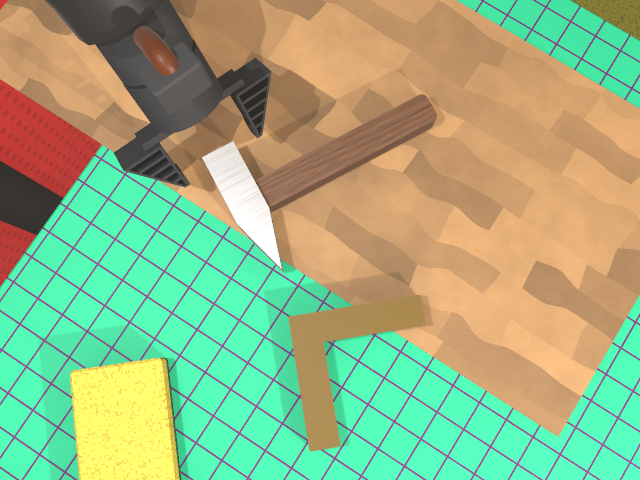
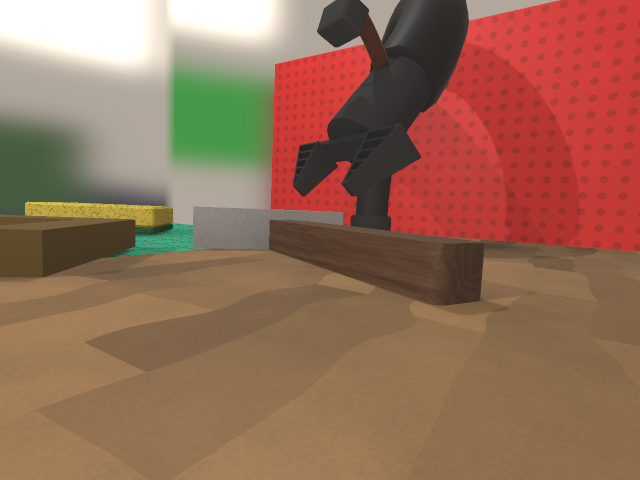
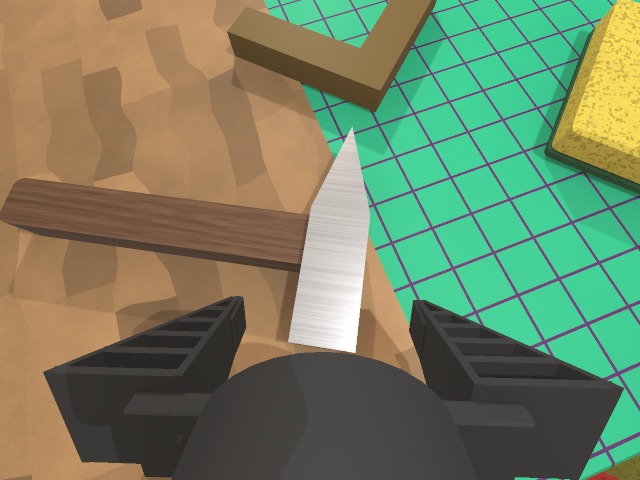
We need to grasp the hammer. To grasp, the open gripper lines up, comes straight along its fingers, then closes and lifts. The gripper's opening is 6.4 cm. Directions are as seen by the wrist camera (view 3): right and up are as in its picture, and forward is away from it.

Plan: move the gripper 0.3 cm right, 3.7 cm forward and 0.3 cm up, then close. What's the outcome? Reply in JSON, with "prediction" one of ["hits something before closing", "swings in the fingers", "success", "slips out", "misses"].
{"prediction": "success"}

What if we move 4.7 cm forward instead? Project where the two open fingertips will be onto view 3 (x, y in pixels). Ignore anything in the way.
(265, 292) and (385, 294)

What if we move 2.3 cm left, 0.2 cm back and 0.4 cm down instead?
(183, 322) and (350, 326)

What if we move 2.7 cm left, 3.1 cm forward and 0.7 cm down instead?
(205, 312) and (336, 315)
